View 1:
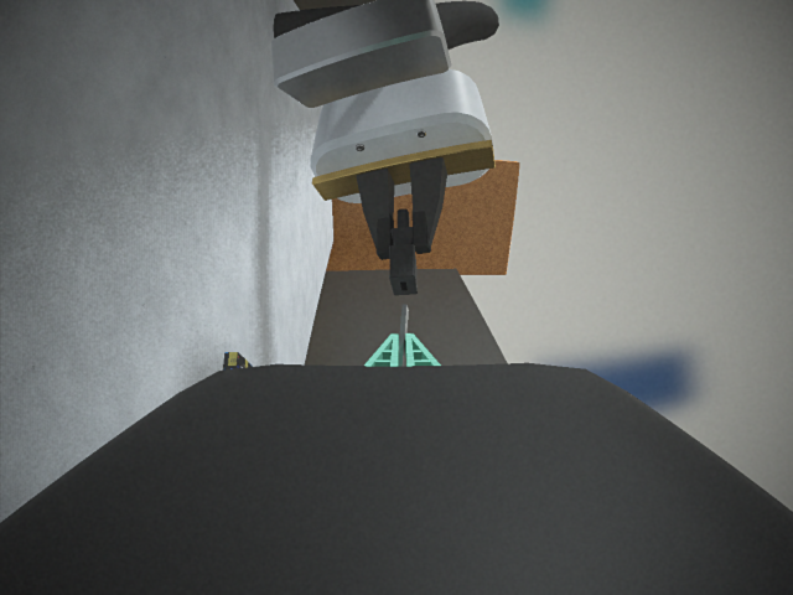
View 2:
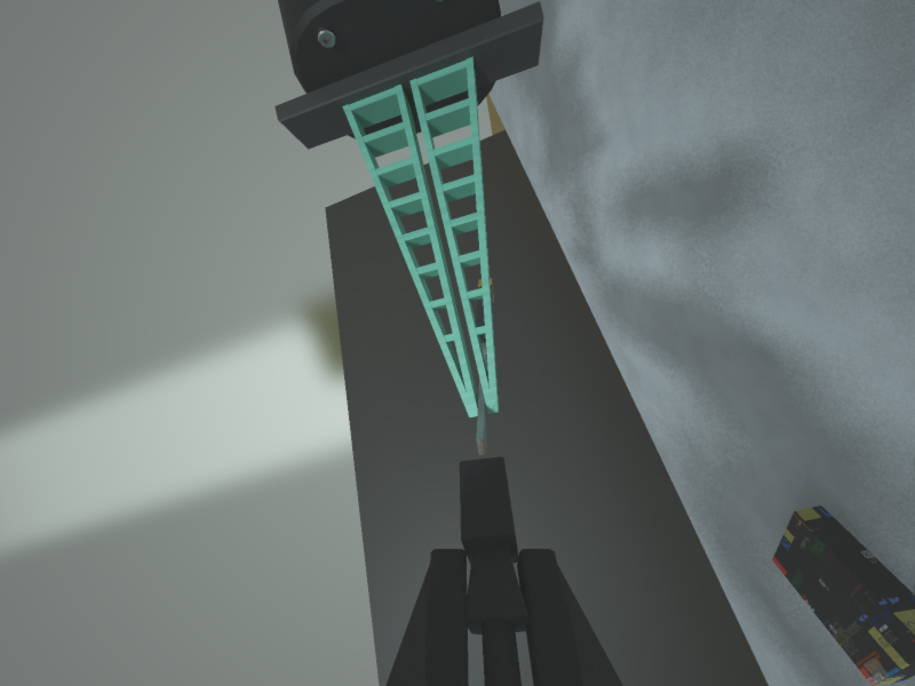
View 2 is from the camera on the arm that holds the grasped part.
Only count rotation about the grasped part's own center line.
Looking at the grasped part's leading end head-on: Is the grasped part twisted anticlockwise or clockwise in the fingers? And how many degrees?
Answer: 9.4 deg clockwise

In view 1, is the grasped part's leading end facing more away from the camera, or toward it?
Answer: Toward

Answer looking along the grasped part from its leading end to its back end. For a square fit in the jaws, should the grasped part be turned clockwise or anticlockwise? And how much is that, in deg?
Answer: 9.4 deg anticlockwise

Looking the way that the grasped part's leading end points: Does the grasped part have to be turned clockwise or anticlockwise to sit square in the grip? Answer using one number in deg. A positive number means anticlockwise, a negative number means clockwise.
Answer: -9.4
